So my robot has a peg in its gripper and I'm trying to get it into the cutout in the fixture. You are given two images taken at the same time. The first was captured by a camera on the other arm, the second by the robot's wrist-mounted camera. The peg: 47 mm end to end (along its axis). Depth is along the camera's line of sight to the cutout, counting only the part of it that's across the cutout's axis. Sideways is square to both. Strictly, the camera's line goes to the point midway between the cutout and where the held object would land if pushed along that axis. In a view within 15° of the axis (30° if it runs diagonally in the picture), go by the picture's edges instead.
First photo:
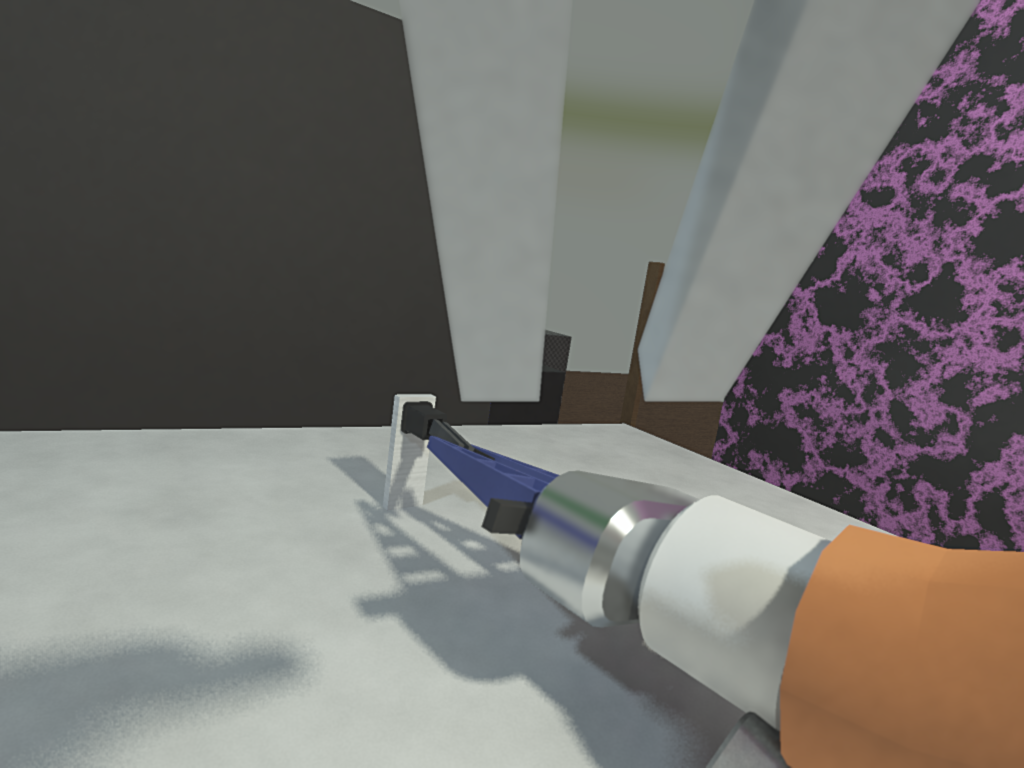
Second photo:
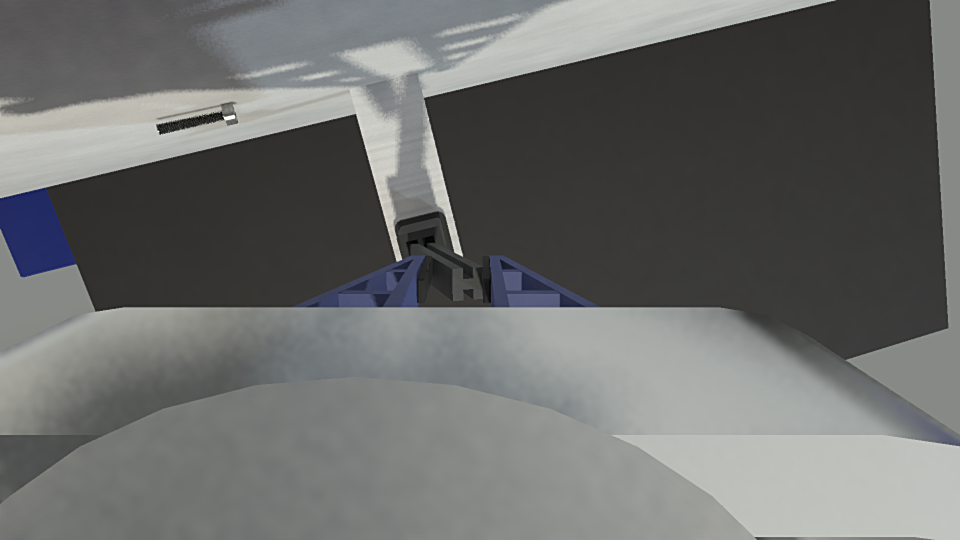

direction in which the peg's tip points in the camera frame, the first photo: [-0.38, -0.20, 0.91]
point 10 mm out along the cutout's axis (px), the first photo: (444, 432)
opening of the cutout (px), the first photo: (434, 427)
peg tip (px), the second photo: (423, 256)
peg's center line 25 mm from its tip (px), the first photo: (451, 440)

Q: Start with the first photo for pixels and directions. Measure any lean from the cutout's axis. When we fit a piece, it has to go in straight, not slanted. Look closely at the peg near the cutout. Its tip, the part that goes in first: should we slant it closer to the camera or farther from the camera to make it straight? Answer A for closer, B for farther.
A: A

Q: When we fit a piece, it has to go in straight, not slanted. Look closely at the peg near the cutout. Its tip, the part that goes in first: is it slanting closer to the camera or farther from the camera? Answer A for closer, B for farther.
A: B
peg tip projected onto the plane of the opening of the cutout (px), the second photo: (423, 254)
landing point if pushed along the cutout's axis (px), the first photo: (434, 426)

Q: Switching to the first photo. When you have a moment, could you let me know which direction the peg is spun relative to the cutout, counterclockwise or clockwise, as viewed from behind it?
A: Clockwise

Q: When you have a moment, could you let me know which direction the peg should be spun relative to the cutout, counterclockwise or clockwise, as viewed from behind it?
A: Counterclockwise
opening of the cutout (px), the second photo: (423, 252)
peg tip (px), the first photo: (438, 427)

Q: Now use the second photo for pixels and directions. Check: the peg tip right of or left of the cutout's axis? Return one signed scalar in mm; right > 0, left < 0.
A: 0.1
